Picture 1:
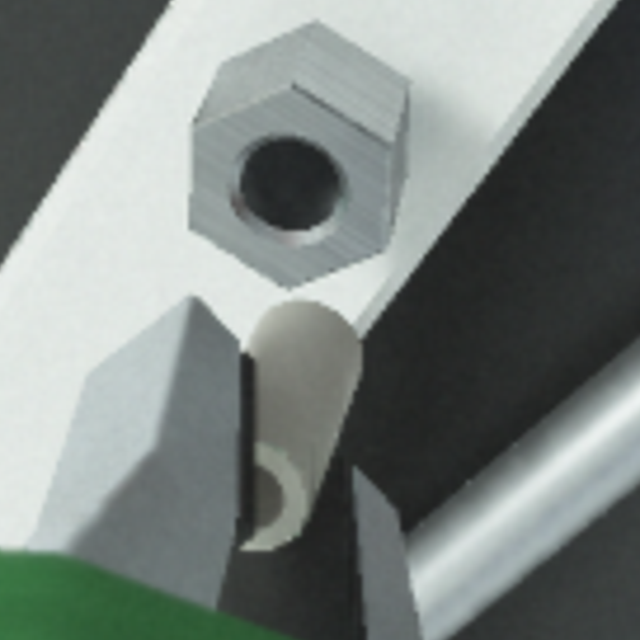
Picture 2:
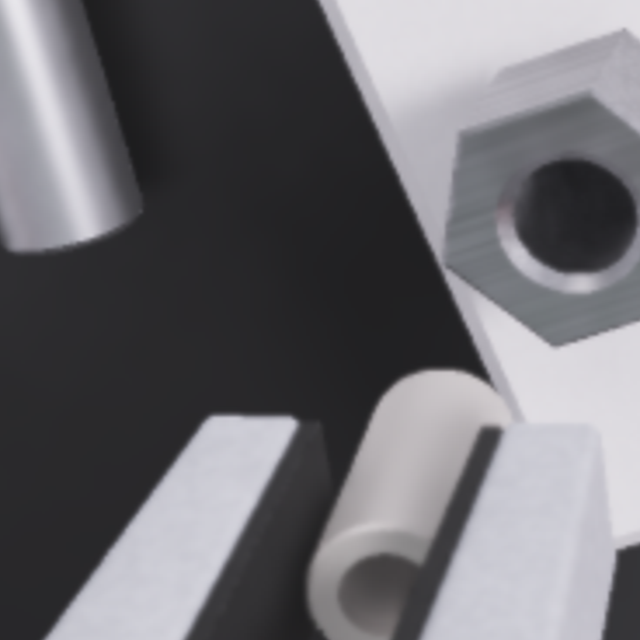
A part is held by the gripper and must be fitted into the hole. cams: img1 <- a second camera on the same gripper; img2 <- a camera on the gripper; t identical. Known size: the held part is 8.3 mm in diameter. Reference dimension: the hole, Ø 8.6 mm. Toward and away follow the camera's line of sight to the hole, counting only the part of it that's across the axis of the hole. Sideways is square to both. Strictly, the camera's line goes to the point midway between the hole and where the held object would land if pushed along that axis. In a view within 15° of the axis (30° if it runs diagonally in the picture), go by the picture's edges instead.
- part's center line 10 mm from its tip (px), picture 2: [415, 513]
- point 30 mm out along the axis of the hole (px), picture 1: [218, 385]
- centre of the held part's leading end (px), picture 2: [443, 433]
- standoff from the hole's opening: 24.3 mm
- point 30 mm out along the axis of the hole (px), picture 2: [478, 415]
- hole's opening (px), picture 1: [288, 190]
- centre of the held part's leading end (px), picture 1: [306, 352]
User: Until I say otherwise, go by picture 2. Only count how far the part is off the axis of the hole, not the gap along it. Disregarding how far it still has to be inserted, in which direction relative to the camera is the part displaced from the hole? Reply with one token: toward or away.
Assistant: away
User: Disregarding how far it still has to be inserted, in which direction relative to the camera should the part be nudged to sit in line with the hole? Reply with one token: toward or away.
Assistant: toward
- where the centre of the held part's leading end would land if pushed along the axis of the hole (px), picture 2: [524, 275]
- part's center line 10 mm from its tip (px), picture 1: [276, 422]
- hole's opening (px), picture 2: [572, 222]
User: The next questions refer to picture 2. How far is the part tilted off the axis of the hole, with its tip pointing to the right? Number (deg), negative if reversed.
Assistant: -4
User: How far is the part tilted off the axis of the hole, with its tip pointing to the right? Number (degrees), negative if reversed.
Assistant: -4
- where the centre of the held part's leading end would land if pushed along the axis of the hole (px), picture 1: [351, 197]
